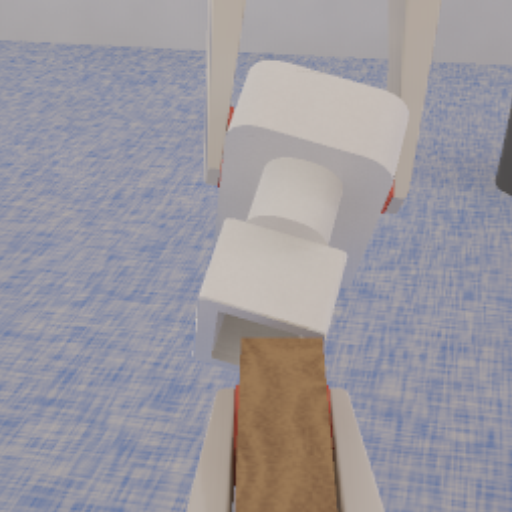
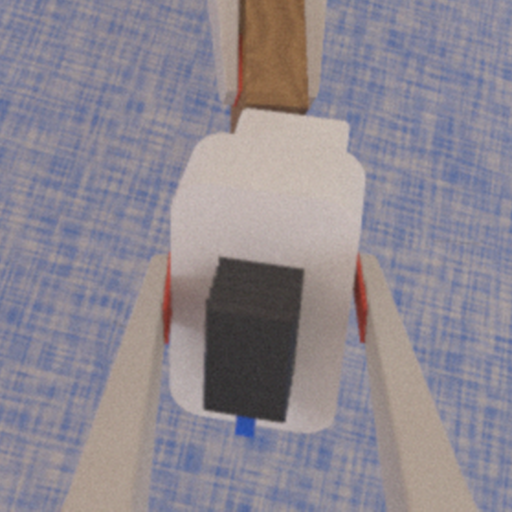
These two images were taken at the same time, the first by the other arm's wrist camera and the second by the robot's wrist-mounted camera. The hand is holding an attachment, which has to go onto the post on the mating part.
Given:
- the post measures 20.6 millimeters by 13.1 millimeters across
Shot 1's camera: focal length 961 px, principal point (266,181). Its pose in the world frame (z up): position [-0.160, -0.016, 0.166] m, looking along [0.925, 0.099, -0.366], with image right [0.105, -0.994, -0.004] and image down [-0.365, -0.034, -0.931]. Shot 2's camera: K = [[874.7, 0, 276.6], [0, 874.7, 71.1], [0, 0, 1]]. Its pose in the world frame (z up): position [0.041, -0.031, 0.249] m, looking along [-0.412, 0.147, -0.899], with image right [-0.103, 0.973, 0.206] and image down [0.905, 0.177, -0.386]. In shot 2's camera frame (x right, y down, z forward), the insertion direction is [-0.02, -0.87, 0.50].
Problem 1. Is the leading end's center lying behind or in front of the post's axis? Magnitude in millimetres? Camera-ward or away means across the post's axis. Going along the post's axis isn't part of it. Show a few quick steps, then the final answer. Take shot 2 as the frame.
Shot 2: leading end at (290,173), post at (268,127)
Shot 1: leading end at (254,347), post at (281,387)
Let g be the gap along the axis, d the offset away from shot 2's camera, and s the offset to the right in shot 2
s ≈ 4.5 mm
In shot 2 it looks 9.8 mm out along the axis: 0.9 g + 0.44 d - 0.01 s = 9.8
In shot 1 it looks 6.9 mm out along the axis: 0.65 g - 0.74 d + 0.18 s = 6.9
Solving: g = 10.5 mm, d = 1.0 mm
=> 1.0 mm behind
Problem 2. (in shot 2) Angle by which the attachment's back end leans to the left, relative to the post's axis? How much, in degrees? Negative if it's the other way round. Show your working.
Leading end at (290,173)
50 mm back along its center line: (249,353)
If it were straight, that would be at (299,429)
The difference has a component of 46.2 px to the left
At about 5.88 px/mm, that's 46.2 / 5.88 = 7.9 mm
Its back end leans asin(7.9 / 50) = 9° that way, so its leading end points to the right
=> 9
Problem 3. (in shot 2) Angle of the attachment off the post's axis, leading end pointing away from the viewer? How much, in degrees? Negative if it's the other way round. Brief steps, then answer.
If it were straight, the attachment would be seen about 67° from end-on
It's seen about 36° from end-on
Its back end leans 67 - 36 = 31° toward the viewer, so its leading end points away from the viewer
=> 31
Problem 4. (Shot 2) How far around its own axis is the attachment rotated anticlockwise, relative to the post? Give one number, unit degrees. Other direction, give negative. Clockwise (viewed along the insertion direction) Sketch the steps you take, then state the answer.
Across its leading end, its midline runs from (238,166) to (343,180)
Matched to the post, that would run from (240,159) to (341,188)
So it's rolled about 10° anticlockwise
=> 10
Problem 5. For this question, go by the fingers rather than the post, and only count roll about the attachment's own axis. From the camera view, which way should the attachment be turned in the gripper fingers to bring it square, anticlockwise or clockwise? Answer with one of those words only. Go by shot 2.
anticlockwise
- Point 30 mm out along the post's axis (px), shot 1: (279,284)
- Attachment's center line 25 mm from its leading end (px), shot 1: (290,227)
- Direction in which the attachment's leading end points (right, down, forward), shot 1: [-0.27, 0.82, -0.51]
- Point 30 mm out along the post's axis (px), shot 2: (271,264)
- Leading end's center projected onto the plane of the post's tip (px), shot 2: (289,128)
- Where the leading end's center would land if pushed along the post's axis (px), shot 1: (253,387)
